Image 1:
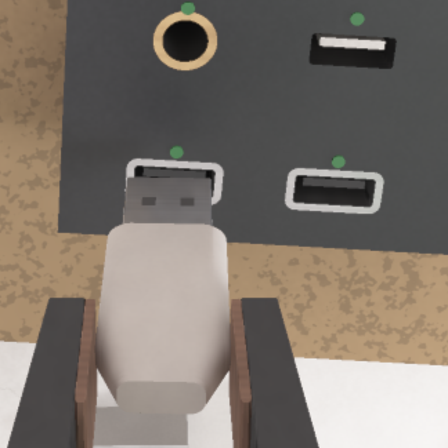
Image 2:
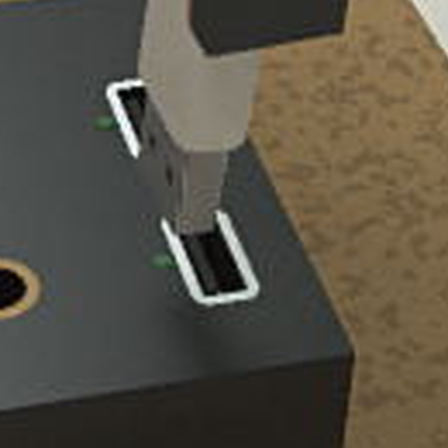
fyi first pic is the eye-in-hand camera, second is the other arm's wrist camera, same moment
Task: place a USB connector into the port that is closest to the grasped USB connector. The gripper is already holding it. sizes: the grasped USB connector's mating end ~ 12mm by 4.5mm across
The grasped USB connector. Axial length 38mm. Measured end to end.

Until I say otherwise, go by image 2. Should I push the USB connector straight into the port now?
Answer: No. Tilt the USB connector's tail end 5° left, pivoting on its tip. Turn it 4° clockwise, as seen from its tail end. Shift the USB connector 4.1 mm right and 2.6 mm away from the camera. Then push it straight in.
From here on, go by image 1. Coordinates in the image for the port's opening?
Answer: [174, 181]
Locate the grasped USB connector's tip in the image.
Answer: [168, 189]
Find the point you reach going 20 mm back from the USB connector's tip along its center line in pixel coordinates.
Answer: [165, 286]
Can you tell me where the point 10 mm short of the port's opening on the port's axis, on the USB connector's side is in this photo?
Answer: [174, 218]
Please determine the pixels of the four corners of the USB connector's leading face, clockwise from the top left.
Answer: [127, 176], [211, 177], [210, 203], [127, 201]
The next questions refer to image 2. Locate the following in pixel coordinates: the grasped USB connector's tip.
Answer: [174, 197]
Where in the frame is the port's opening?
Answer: [209, 256]
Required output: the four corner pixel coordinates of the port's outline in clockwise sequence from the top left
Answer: [171, 222], [215, 215], [249, 290], [204, 297]
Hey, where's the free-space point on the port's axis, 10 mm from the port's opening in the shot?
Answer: [214, 184]
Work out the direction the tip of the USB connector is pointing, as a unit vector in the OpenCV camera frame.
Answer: [-0.07, 0.76, 0.64]
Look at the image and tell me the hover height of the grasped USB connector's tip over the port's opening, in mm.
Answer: 10.1
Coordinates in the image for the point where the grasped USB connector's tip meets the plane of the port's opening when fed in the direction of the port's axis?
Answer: [170, 269]
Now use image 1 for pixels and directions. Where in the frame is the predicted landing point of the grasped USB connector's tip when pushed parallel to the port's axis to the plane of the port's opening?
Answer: [168, 154]
